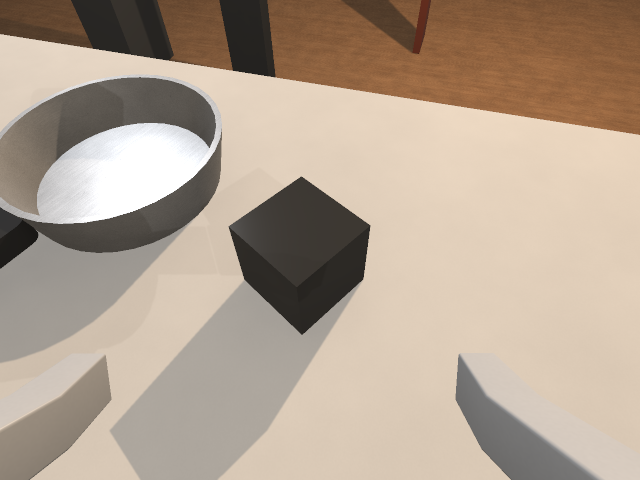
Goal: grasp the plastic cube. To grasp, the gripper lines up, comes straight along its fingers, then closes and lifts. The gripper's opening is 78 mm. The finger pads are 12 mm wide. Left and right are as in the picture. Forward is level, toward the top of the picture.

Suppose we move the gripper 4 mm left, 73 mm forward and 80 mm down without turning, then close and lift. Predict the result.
It slips out as the fingers close.

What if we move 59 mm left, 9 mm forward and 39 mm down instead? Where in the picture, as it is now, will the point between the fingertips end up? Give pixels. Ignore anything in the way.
(105, 393)

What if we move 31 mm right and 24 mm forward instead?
(408, 285)

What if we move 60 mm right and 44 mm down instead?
(490, 426)

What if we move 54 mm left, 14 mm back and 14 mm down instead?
(52, 462)

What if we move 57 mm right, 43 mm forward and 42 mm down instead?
(453, 299)

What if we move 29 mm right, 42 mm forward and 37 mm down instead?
(379, 294)

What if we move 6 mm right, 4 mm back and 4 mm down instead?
(309, 401)

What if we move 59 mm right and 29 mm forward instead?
(510, 267)
